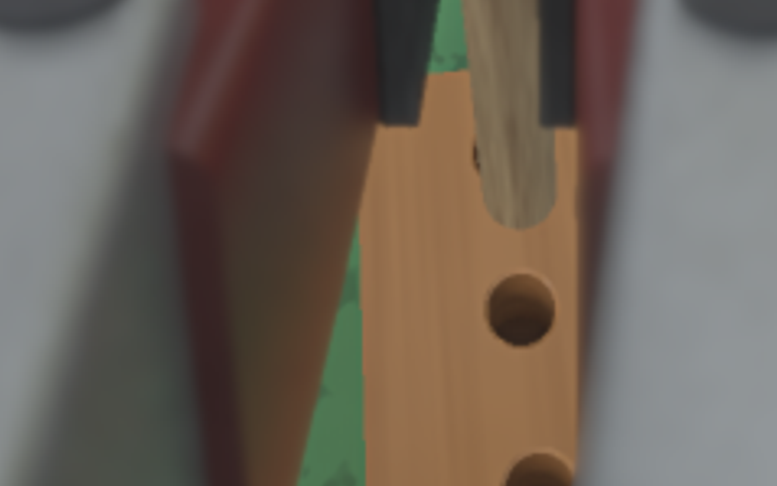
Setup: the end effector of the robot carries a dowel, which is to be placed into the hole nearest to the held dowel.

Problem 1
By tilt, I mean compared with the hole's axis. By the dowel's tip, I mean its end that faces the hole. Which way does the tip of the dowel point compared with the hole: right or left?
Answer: Right

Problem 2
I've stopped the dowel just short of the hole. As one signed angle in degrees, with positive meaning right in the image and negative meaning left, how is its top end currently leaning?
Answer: -2.1°

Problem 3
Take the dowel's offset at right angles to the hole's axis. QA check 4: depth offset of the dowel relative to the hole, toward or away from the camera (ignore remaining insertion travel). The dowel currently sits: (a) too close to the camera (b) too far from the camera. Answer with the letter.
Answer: a

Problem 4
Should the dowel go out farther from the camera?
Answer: Yes

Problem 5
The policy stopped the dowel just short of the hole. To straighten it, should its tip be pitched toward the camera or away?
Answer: Its tip should be pitched away from the camera.

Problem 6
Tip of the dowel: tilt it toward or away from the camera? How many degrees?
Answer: Away, 2.1°

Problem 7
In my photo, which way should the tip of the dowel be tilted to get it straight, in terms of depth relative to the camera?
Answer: Away from the camera
